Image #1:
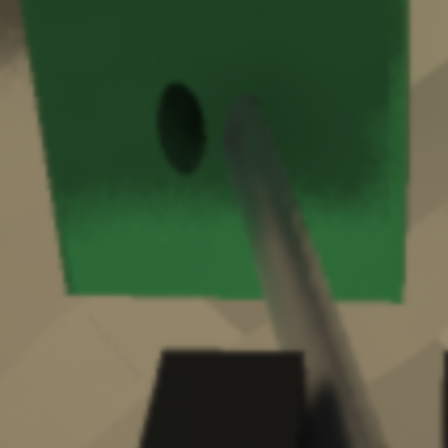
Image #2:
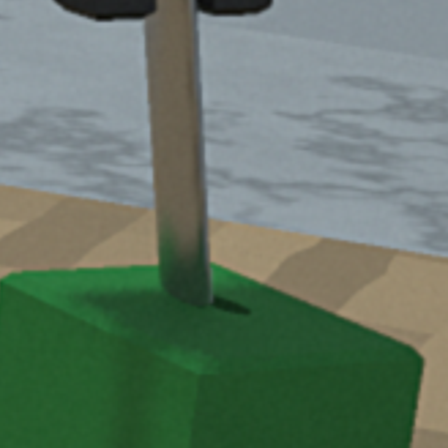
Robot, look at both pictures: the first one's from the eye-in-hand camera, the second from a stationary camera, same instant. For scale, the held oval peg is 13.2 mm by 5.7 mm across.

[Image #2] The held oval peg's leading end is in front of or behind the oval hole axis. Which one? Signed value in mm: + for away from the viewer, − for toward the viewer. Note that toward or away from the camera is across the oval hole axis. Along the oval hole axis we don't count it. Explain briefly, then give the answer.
Image #2: tip at (185, 294), oval hole at (224, 304)
Image #1: tip at (245, 140), oval hole at (181, 129)
Let g be the gap along the axis, d the offset away from image #2's camera, and s the offset to the right in image #2
s ≈ -6.5 mm
In image #2 it looks 0.9 mm out along the axis: 0.97 g + 0.23 d = 0.9
In image #1 it looks -1.1 mm out along the axis: 0.57 g + 0.78 d - 0.24 s = -1.1
Solving: g = 2.1 mm, d = -4.9 mm
So: -4.9
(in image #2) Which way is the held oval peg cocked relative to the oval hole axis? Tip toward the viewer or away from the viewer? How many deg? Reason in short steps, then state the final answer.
If it were straight, the held oval peg would be seen about 77° from end-on
It's seen about 62° from end-on
Its back end leans 77 - 62 = 15° toward the viewer, so its tip points away from the viewer
So: away, 15 deg
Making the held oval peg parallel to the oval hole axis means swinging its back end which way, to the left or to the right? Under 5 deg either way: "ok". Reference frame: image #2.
right
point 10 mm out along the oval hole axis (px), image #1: (165, 176)
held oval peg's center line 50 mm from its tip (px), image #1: (332, 405)
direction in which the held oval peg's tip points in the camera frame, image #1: [-0.24, -0.34, 0.91]
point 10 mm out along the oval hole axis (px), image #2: (231, 246)
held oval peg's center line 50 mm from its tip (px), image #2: (170, 17)
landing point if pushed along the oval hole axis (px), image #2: (184, 306)
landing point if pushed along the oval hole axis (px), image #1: (248, 130)
